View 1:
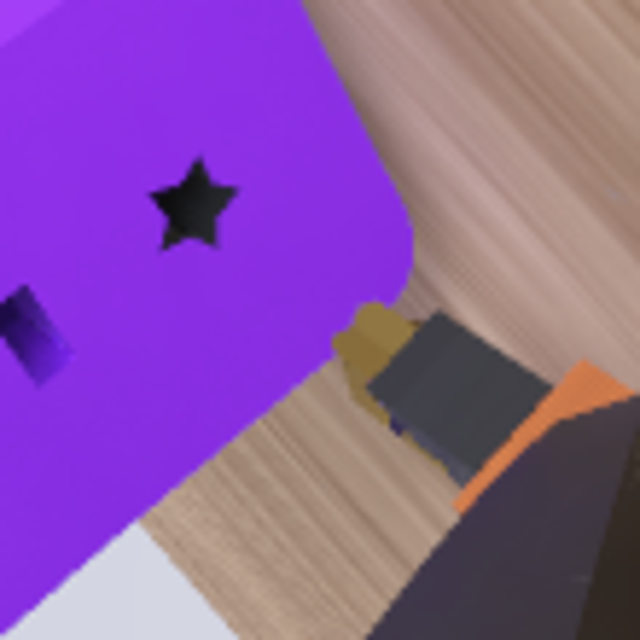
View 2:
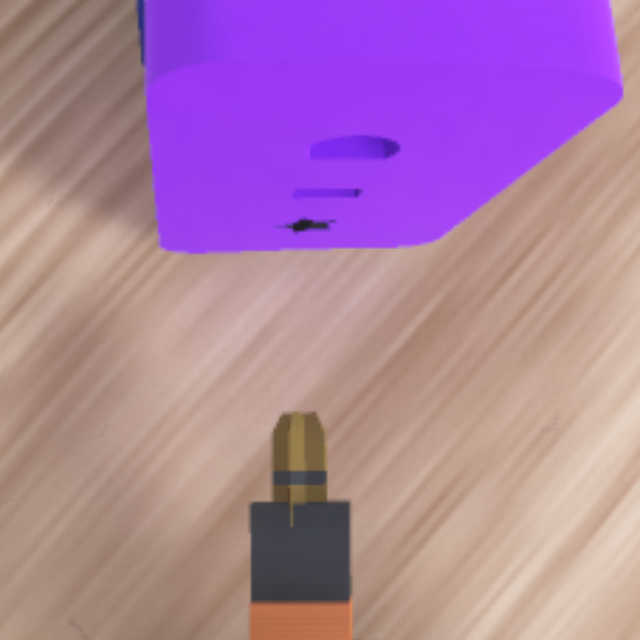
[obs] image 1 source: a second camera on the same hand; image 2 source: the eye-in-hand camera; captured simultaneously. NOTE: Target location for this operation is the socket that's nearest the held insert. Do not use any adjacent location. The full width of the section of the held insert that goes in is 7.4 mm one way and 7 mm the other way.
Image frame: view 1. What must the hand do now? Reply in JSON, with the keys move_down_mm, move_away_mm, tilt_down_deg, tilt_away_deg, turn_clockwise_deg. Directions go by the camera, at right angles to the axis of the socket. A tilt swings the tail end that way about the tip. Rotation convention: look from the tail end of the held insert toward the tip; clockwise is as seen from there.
{"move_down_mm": -2.0, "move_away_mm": -1.9, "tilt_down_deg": -3, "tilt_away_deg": -2, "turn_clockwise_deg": 12}
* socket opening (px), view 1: [193, 207]
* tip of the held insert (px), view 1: [360, 337]
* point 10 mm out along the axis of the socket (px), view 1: [252, 242]
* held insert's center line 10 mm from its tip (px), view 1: [437, 393]
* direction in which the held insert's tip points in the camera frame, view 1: [-0.64, -0.47, 0.61]
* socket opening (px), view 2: [308, 225]
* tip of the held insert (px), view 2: [300, 413]
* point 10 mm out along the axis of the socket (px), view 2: [312, 298]
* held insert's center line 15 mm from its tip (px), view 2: [302, 528]
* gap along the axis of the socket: 25.2 mm
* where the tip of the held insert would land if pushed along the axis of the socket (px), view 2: [290, 224]
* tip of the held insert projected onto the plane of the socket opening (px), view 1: [198, 239]

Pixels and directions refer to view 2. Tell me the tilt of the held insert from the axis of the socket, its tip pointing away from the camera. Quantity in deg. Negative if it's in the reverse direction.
2.2

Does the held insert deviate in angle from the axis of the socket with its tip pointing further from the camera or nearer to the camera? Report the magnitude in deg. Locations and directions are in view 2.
further, 2.2 degrees

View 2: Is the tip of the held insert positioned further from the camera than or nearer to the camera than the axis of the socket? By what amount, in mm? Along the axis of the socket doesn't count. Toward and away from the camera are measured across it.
nearer, 1.3 mm
